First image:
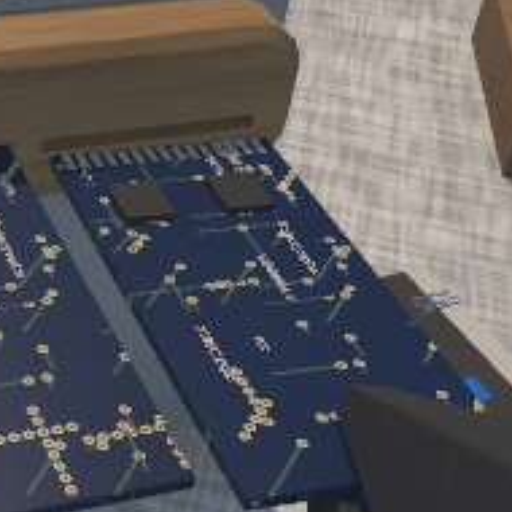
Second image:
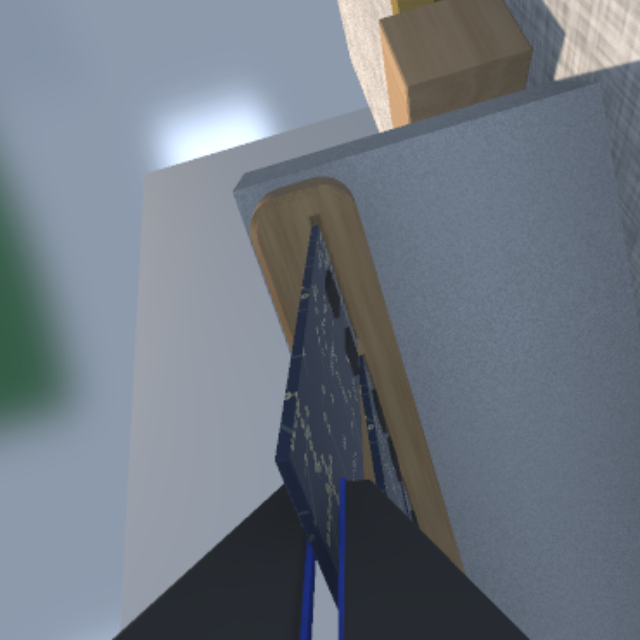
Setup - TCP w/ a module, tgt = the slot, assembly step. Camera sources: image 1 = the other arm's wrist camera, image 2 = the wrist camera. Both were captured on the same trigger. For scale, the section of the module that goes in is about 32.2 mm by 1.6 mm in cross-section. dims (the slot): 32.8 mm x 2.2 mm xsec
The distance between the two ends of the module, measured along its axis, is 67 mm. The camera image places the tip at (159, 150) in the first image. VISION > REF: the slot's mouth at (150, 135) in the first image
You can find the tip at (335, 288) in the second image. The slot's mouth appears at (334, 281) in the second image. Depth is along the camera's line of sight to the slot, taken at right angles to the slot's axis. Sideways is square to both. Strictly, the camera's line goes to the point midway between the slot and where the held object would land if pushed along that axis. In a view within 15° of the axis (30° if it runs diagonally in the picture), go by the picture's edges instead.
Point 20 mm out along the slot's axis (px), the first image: (210, 221)
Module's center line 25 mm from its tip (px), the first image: (229, 252)
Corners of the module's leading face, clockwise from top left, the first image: (50, 155), (265, 136), (264, 146), (49, 165)
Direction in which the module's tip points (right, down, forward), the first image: [-0.26, -0.48, 0.84]
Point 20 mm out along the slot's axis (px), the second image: (339, 319)
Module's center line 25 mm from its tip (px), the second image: (333, 350)
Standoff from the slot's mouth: 3.7 mm
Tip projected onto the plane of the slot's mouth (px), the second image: (335, 282)
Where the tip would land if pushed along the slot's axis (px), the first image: (149, 135)

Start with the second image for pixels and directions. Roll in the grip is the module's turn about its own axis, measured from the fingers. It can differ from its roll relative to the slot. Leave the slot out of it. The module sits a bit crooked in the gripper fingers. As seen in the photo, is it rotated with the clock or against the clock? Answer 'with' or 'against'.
against

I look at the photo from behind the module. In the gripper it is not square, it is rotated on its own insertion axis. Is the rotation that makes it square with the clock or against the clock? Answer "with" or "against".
with

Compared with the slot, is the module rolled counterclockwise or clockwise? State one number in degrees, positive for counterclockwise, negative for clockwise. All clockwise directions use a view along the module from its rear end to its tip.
0

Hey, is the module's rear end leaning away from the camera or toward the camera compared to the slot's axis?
Away

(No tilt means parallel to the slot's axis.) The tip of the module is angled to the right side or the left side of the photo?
It is angled to the right side.

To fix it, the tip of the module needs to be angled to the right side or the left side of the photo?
It needs to be angled to the left side.

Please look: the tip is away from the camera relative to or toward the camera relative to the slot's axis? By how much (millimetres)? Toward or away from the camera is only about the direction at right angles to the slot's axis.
Away, 0.2 mm
